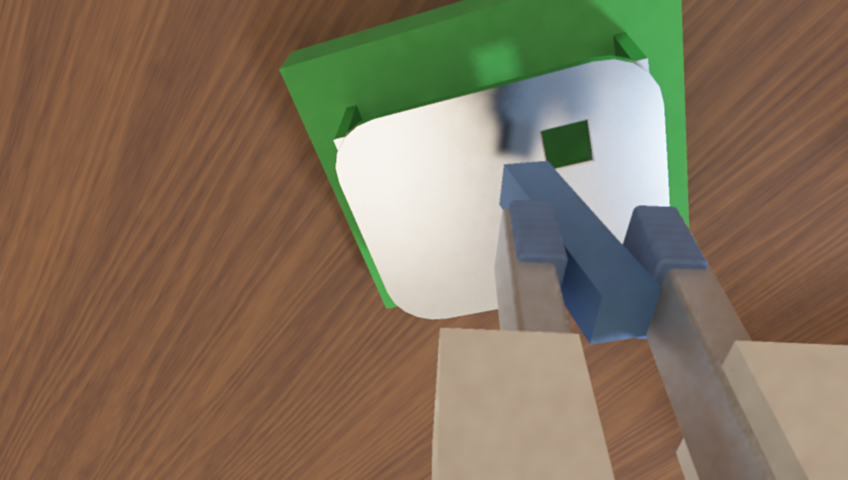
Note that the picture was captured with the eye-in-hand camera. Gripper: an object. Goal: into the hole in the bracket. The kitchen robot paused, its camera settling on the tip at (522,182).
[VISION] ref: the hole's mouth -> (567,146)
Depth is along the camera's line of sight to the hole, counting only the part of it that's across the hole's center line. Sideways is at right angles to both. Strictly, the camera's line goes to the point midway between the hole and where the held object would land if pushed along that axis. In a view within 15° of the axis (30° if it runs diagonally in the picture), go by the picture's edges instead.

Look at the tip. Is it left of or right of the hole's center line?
left

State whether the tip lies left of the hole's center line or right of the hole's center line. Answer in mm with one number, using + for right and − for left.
-12

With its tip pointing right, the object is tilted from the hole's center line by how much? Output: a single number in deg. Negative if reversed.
-15

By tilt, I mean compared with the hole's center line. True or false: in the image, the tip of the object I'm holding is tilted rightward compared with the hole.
False

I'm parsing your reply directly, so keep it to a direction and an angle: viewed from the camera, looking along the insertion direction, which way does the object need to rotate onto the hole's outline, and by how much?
counterclockwise 18°

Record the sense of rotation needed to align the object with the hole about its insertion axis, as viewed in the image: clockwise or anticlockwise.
anticlockwise
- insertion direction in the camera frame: [0.04, -0.59, 0.81]
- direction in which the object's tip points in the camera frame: [-0.22, -0.55, 0.80]
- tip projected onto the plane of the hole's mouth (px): (518,159)
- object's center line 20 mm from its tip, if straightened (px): (532,234)
